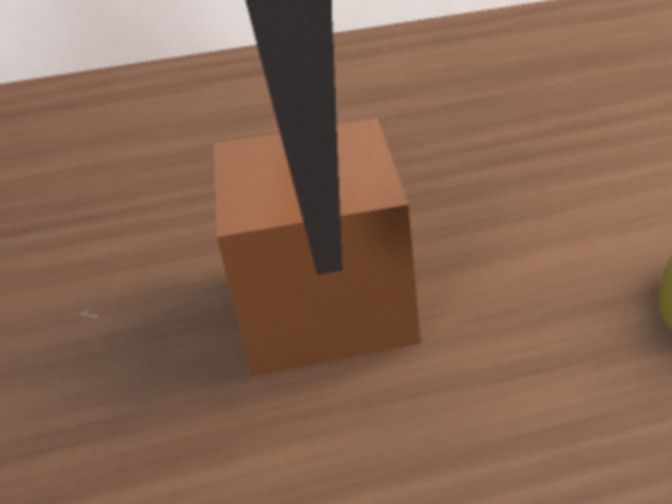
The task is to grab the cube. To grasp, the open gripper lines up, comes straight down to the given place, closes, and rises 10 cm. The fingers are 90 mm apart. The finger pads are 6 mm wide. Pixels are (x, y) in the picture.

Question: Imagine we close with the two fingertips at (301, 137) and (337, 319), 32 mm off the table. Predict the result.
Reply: It's held firmly, and lifts cleanly.
